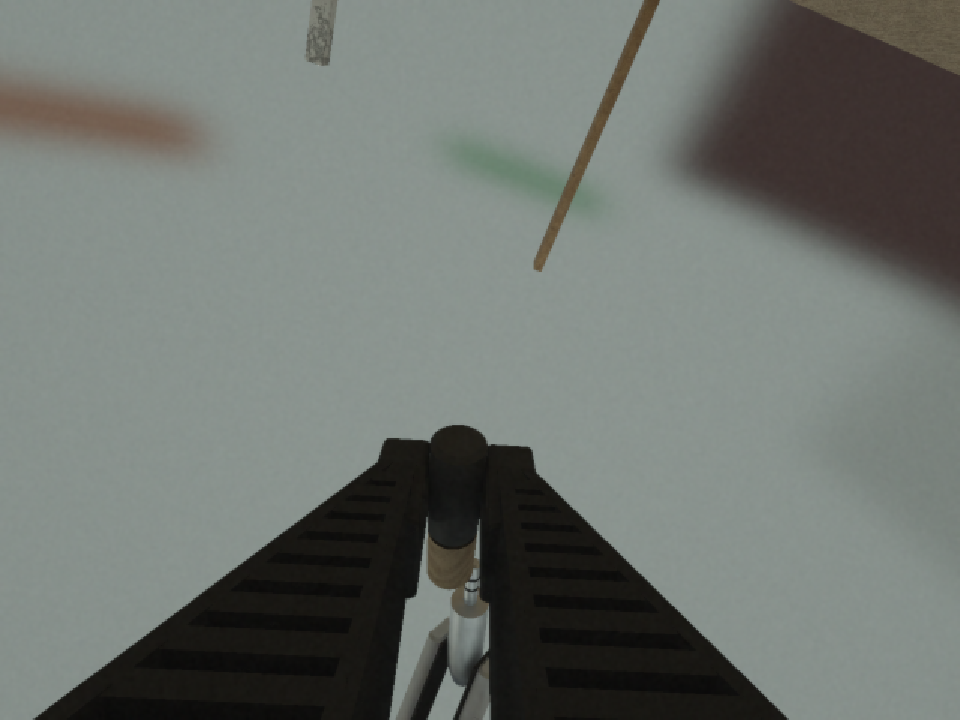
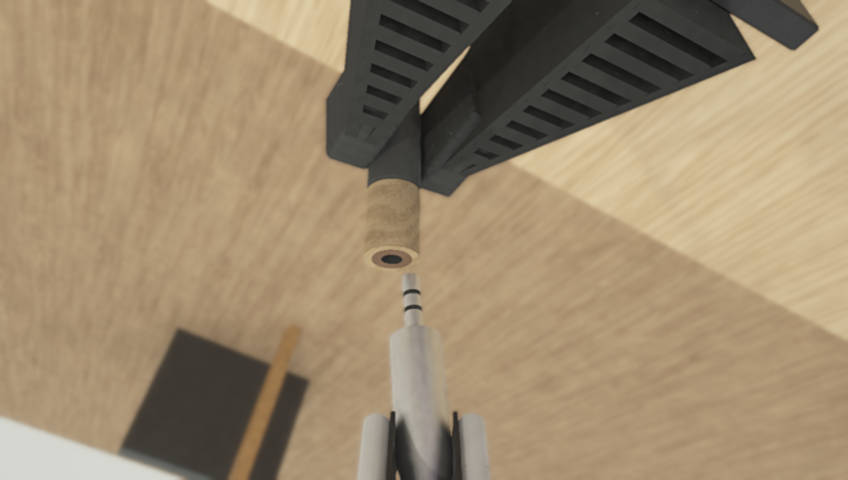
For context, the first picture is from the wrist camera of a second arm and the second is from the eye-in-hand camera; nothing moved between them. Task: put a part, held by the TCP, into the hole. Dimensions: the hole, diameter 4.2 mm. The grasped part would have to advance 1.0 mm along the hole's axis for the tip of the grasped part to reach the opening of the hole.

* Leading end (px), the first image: [473, 561]
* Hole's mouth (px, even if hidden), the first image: [449, 567]
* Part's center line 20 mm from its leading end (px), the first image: [468, 616]
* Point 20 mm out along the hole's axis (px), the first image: [446, 612]
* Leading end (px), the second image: [410, 275]
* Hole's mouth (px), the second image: [391, 259]
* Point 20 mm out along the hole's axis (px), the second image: [389, 358]
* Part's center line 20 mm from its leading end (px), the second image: [417, 367]
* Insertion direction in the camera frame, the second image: [0.00, -0.88, 0.48]
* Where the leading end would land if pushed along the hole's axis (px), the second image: [410, 271]
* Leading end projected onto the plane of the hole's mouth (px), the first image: [473, 559]

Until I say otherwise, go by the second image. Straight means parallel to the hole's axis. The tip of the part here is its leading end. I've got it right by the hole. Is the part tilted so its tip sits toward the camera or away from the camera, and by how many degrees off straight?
Tip away from the camera, 7°

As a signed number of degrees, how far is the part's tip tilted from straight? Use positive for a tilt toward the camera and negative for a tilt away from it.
-7°

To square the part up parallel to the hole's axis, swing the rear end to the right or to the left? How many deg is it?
4° left

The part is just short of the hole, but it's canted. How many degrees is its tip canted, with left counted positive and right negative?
+4°

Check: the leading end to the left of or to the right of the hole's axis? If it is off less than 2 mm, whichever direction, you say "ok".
Right

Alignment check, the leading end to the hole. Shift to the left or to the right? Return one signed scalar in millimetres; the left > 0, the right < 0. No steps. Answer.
3.7

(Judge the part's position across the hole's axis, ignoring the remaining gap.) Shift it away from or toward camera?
Toward
